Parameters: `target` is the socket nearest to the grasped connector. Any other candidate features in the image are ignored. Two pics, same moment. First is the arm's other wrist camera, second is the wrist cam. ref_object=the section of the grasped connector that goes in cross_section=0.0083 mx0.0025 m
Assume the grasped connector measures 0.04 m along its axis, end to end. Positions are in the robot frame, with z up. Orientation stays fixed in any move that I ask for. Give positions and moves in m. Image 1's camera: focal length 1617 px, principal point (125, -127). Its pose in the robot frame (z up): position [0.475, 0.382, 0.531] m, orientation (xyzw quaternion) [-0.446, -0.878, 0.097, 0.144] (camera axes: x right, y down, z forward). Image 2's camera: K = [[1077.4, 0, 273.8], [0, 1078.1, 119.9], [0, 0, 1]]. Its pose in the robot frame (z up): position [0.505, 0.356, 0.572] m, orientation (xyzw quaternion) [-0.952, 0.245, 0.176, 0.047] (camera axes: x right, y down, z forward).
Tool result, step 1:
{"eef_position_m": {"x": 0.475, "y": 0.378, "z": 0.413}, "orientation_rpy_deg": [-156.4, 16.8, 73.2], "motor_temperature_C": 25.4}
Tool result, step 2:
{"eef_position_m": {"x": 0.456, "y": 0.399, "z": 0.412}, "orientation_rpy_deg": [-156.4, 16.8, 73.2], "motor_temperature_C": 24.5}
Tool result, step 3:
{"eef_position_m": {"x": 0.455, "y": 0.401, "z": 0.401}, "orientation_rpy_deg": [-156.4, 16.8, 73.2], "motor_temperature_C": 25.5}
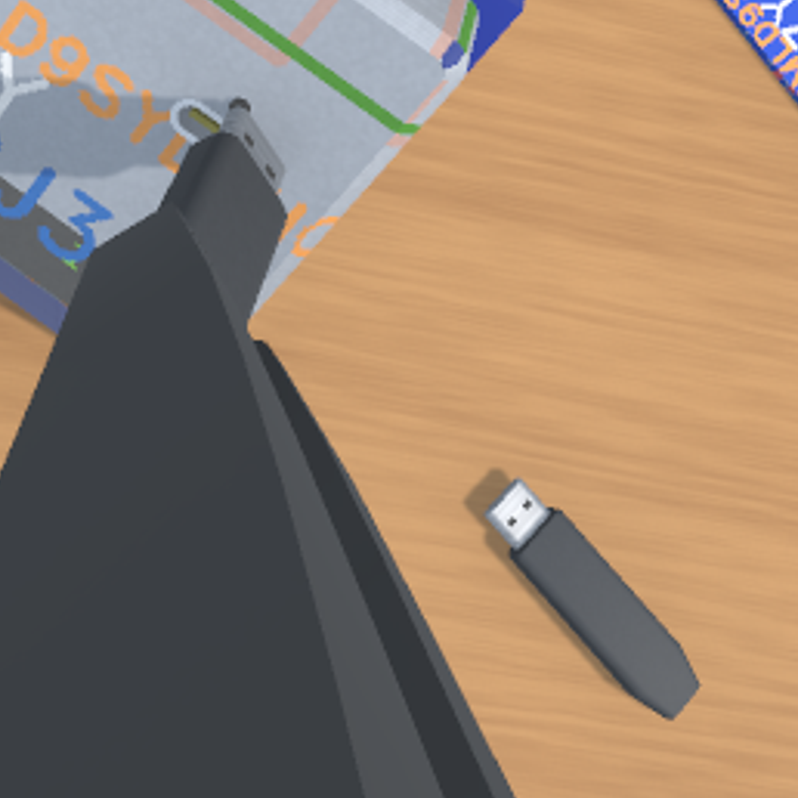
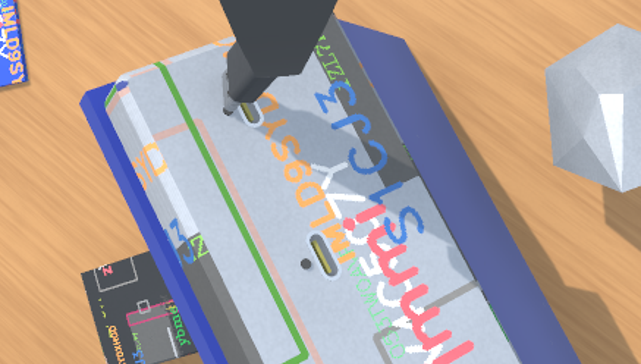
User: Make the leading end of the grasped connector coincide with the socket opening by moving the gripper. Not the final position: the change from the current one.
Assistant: {"x": 0.001, "y": -0.003, "z": -0.003}
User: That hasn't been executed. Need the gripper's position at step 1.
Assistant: {"x": 0.475, "y": 0.378, "z": 0.413}
